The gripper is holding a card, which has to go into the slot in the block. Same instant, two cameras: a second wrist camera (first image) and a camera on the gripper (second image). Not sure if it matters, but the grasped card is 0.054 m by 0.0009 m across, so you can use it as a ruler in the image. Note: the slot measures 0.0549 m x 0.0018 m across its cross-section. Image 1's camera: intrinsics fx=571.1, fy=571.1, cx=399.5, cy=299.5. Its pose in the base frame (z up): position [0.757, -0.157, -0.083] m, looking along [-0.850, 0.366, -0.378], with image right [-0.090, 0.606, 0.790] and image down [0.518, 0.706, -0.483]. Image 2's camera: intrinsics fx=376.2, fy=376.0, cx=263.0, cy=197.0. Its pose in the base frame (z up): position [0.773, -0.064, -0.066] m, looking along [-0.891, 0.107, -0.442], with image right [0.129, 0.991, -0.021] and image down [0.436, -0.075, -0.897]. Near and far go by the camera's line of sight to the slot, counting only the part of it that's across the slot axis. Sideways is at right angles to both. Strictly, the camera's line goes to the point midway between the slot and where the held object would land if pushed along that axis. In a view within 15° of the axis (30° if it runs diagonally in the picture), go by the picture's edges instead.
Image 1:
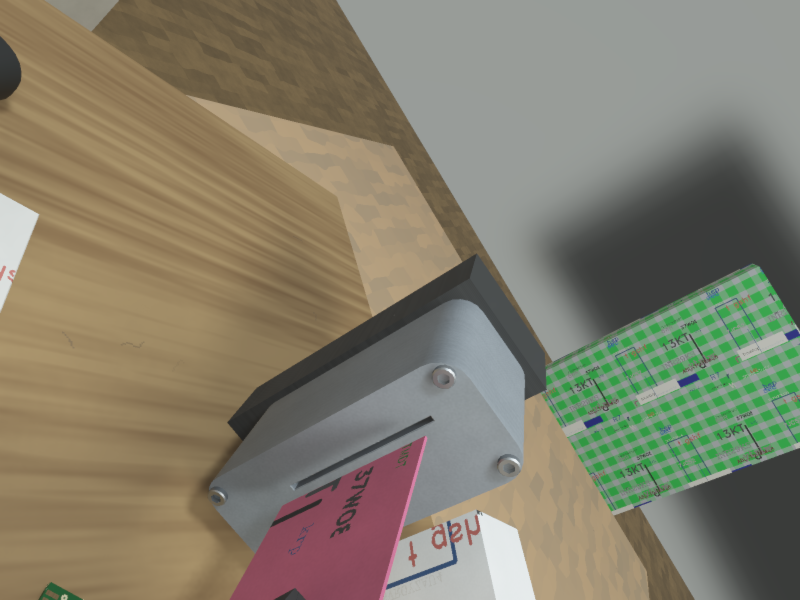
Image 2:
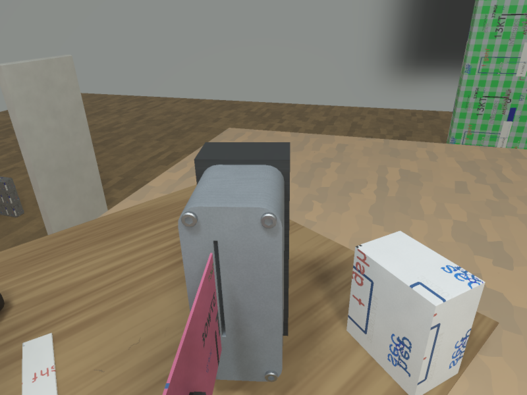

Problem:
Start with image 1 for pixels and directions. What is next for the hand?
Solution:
It's lined up and straight, so push it straight in.
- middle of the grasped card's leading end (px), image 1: (350, 473)
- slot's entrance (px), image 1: (358, 455)
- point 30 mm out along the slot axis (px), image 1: (325, 528)
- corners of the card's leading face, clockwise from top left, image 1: (285, 503), (421, 437), (423, 439), (287, 505)
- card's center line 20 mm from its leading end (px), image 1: (328, 523)
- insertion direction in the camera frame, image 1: [0.21, -0.37, 0.91]
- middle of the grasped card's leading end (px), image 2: (216, 304)
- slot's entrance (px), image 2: (219, 292)
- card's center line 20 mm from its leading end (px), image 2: (207, 340)
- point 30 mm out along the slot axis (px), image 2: (206, 344)
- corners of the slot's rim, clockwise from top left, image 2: (213, 242), (217, 242), (225, 335), (222, 335)
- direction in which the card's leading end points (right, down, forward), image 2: [0.07, -0.44, 0.90]
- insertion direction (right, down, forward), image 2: [0.07, -0.44, 0.89]
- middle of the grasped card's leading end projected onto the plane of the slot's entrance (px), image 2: (219, 291)
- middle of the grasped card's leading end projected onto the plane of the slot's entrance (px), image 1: (358, 455)
